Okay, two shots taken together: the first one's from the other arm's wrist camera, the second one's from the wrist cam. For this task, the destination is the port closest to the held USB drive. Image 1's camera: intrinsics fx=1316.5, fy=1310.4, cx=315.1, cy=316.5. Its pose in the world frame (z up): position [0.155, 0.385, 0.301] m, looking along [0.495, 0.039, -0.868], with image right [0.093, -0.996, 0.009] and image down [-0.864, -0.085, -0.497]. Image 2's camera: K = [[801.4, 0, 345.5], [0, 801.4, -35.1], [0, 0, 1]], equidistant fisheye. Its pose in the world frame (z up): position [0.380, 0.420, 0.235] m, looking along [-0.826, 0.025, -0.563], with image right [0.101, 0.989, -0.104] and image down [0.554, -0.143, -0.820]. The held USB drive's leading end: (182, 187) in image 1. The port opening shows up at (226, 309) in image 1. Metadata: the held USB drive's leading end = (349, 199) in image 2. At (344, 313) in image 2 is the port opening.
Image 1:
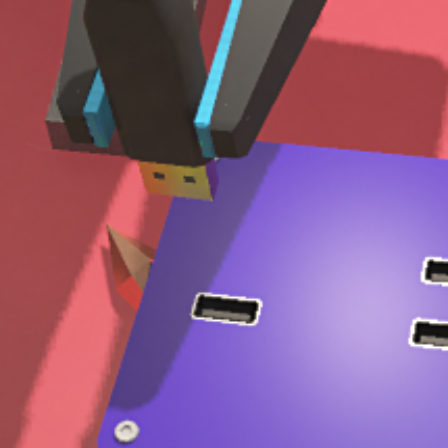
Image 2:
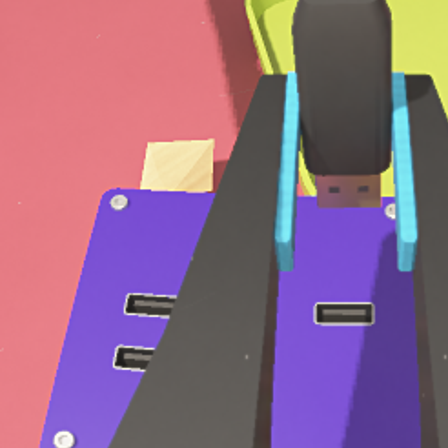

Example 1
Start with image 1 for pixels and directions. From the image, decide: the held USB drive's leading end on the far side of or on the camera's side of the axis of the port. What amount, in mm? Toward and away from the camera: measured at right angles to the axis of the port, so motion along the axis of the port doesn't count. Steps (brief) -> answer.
Image 1: tip at (182, 187), port at (226, 309)
Image 2: tip at (349, 199), port at (344, 313)
Let g be the gap along the axis, d the offset away from image 1's camera, and s the offset to the right in image 1
s ≈ -0.9 mm
In image 1 it looks 22.2 mm out along the axis: 0.54 g + 0.84 d = 22.2
In image 2 it looks 21.7 mm out along the axis: 0.51 g - 0.75 d - 0.41 s = 21.7
Solving: g = 41.5 mm, d = -0.2 mm
Final answer: Camera's side, 0.2 mm

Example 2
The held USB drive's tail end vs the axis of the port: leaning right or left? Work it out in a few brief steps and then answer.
Tip at (182, 187)
30 mm back along its center line: (153, 69)
If it were straight, that would be at (145, 69)
The difference has a component of 7.1 px right
At about 6.61 px/mm, that's 7.1 / 6.61 = 1.1 mm
Its tail end leans asin(1.1 / 30) = 2° that way, so its tip points left
Final answer: Right

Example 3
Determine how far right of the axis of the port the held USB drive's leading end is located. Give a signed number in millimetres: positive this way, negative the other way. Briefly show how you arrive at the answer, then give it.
Tip at (182, 187), port at (226, 309)
Gap along the axis ≈ 41.4 mm
Pushed straight in, it lands at (222, 311)
Its miss has a component of 4.6 px left
Scale that way ≈ 5.06 px/mm
Offset = 4.6 / 5.06 = 0.9 mm
Final answer: -0.9

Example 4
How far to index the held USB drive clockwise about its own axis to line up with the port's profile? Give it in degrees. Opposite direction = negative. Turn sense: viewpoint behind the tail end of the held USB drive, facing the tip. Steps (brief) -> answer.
Across its tip, its midline runs from (149, 182) to (216, 191)
Matched to the port, that would run from (149, 182) to (216, 191)
So it's rolled about 0°
Final answer: 0
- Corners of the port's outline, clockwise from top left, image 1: (198, 294), (260, 301), (254, 324), (192, 316)
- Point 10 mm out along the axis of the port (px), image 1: (217, 282)
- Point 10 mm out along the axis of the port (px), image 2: (344, 290)
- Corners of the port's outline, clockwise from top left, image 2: (316, 303), (372, 304), (372, 323), (315, 323)
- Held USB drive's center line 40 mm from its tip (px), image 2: (342, 36)
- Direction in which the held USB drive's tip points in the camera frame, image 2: [0.03, 0.82, 0.57]
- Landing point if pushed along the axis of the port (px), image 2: (347, 311)

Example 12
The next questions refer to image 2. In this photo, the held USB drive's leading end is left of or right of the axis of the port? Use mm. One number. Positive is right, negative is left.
0.6
